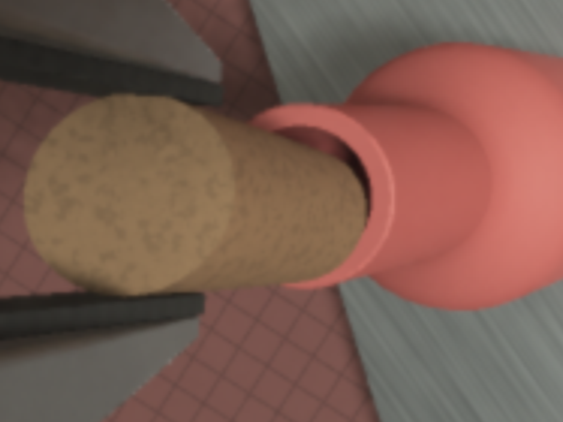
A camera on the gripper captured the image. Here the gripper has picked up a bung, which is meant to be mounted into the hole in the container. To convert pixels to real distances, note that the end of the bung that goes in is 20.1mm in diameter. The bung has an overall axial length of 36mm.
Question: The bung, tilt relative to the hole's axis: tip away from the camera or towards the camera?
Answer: Away
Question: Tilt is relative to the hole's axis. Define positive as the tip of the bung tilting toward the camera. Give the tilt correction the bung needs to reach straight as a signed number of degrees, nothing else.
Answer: 5
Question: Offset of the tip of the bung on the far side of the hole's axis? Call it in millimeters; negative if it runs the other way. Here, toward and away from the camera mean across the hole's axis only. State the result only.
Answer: -4.1
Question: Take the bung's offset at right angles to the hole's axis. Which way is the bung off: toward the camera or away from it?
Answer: Toward the camera, 4.1 mm.
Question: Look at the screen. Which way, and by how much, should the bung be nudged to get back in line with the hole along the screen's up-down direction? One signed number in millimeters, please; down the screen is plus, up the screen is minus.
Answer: -2.4 mm
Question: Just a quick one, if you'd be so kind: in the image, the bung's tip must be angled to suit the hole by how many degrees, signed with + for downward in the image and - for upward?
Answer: -8°
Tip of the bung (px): (297, 215)
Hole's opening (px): (301, 196)
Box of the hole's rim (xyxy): [230, 125, 371, 267]
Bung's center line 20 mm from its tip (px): (215, 204)
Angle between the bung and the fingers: 3 deg
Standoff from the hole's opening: 9.2 mm
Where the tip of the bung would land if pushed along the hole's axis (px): (332, 209)
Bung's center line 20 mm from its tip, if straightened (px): (204, 229)
